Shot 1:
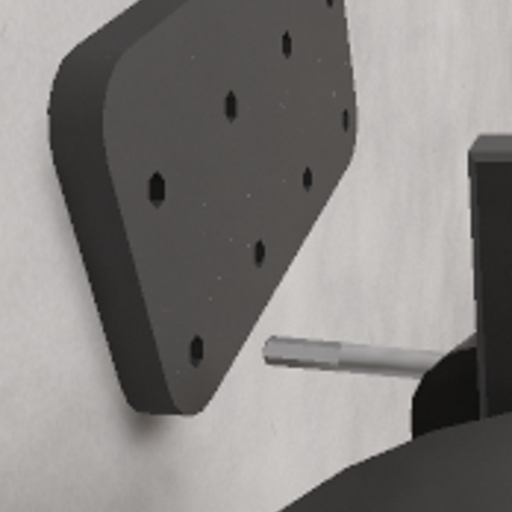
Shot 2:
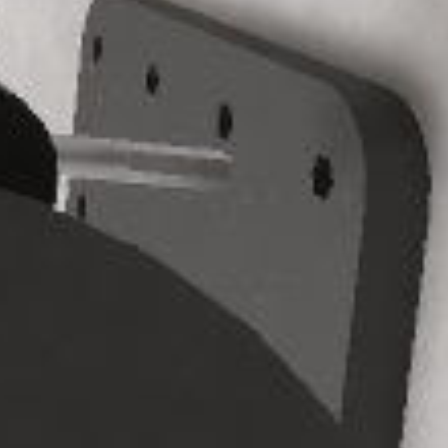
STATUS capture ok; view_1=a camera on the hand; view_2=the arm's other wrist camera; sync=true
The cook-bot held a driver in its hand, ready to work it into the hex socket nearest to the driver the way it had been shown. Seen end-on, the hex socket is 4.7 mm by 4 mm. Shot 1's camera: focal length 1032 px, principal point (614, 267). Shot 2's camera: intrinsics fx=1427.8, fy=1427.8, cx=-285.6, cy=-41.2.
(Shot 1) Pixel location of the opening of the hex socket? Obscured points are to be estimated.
(196, 351)
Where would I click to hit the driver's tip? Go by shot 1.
(267, 350)
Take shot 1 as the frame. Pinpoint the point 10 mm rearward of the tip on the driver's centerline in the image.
(342, 357)
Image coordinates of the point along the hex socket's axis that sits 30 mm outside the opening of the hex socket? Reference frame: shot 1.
(423, 362)
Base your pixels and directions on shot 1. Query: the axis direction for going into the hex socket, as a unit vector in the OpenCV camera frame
[-1.00, -0.04, 0.03]
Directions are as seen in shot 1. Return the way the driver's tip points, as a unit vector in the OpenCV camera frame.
[-1.00, -0.09, 0.02]
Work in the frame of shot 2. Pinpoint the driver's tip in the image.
(224, 171)
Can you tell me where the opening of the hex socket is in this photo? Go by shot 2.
(322, 177)
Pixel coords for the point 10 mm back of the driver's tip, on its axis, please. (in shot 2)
(123, 161)
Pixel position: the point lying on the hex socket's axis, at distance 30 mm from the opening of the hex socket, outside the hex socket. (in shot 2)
(13, 158)
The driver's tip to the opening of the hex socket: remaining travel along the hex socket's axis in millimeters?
9.2 mm
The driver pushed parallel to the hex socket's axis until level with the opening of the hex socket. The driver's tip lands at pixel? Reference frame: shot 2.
(318, 177)
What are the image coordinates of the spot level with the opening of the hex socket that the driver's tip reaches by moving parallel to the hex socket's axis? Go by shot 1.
(198, 347)
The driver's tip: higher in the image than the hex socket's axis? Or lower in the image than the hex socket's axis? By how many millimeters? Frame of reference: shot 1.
0.6 mm higher
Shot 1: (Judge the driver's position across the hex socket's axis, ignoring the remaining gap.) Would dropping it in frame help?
Yes
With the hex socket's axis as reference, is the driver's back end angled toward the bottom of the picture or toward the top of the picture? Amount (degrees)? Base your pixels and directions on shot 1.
2.7° down
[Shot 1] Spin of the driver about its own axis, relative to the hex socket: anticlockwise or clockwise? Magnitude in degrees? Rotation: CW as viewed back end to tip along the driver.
Hard to tell from this view: probably between 31.0° clockwise and 3.0° clockwise. I'd look again from closer, or from another side.
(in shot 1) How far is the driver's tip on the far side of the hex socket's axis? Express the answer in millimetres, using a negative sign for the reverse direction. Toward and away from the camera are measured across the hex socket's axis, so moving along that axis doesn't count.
0.5
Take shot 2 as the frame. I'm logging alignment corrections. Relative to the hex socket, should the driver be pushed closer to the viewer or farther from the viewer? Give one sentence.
It should be pushed closer to the viewer.
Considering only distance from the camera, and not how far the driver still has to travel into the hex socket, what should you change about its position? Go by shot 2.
Move it closer to the camera
